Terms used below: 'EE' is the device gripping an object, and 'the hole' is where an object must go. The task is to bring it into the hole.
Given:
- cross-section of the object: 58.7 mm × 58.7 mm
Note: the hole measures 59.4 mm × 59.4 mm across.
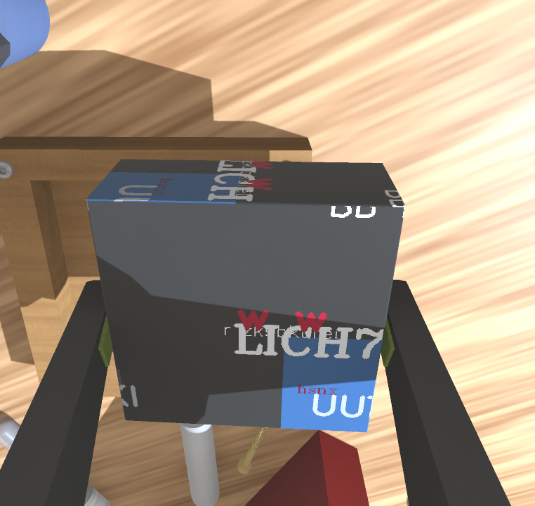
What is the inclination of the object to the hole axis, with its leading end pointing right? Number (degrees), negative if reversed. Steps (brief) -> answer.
Leading end at (249, 272)
20 mm back along its center line: (244, 320)
If it were straight, that would be at (247, 317)
The difference has a component of 2.0 px left
At about 4.55 px/mm, that's 2.0 / 4.55 = 0.4 mm
Its tail end leans asin(0.4 / 20) = 1° that way, so its leading end points right
=> 1
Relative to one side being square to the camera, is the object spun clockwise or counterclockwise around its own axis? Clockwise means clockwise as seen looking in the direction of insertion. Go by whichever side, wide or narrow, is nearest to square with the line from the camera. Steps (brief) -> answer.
Across its leading end, its midline runs from (135, 268) to (366, 275)
Square to the camera, that would run from (135, 259) to (364, 284)
So it's rolled about 5° counterclockwise
=> Counterclockwise
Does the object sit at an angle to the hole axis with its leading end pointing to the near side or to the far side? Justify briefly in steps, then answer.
If it were straight, the object would be seen about 29° from end-on
It's seen about 32° from end-on
Its tail end leans 32 - 29 = 3° to the far side, so its leading end points to the near side
=> Near side
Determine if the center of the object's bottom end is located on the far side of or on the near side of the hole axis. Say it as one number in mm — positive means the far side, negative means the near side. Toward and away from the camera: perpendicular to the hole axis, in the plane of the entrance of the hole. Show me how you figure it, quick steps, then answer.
Leading end at (249, 272), hole at (146, 274)
Gap along the axis ≈ 19.7 mm
Pushed straight in, it lands at (251, 238)
Its miss has a component of 60.3 px to the near side
Scale that way ≈ 2.96 px/mm
Offset = 60.3 / 2.96 = 20.4 mm
=> -20.4
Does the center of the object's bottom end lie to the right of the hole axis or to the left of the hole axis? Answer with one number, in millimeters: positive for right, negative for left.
27.5
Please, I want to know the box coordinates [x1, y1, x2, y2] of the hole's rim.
[29, 180, 244, 354]
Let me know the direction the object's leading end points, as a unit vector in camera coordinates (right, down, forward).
[0.07, -0.49, 0.87]
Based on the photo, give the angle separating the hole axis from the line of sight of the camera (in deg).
32°
